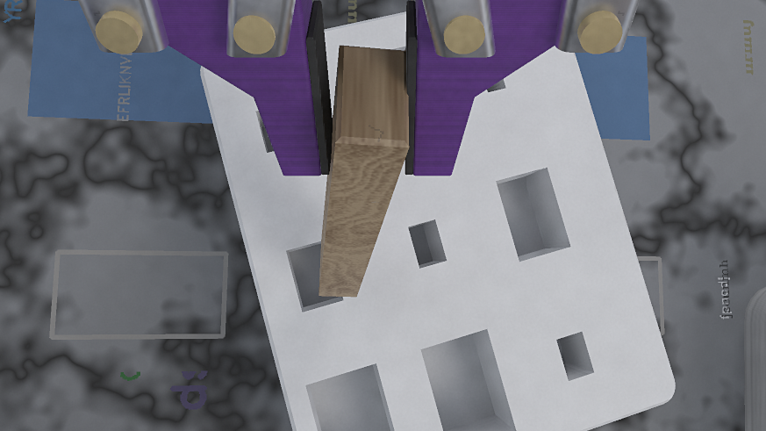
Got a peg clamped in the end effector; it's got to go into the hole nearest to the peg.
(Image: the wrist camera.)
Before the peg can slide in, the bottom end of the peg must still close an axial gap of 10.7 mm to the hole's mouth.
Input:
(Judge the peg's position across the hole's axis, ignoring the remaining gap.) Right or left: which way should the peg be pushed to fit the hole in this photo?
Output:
It should be pushed to the left.
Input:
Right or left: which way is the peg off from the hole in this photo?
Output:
It's off to the right.
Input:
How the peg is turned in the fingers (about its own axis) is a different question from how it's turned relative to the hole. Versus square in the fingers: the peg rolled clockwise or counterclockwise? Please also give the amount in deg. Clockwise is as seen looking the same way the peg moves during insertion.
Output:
0 degrees
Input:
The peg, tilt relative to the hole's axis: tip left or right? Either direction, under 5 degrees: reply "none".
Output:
none
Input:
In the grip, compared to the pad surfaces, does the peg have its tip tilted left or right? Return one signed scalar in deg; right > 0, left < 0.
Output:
-8
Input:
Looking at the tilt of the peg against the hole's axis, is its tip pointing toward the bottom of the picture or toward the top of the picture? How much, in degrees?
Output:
down, 17 degrees
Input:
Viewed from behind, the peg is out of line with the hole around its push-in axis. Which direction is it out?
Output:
Clockwise
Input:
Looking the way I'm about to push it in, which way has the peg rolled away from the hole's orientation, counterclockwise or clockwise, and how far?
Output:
Clockwise, 18°.
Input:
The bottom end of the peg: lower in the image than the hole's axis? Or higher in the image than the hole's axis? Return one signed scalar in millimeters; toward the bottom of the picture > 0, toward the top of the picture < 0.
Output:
-2.0
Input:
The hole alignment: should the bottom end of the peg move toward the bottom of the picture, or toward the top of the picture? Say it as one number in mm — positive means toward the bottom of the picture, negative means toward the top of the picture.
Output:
2.0
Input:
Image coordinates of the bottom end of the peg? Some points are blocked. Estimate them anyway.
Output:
(338, 268)
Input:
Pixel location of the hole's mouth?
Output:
(314, 275)
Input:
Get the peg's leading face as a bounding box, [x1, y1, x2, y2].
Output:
[321, 241, 355, 295]
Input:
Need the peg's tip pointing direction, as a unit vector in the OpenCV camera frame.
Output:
[-0.14, 0.39, 0.91]
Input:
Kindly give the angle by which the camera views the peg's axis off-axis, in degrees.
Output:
17 degrees
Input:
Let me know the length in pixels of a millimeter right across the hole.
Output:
3.9
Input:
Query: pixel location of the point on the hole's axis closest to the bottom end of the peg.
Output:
(315, 276)
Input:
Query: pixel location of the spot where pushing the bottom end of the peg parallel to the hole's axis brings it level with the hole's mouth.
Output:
(336, 267)
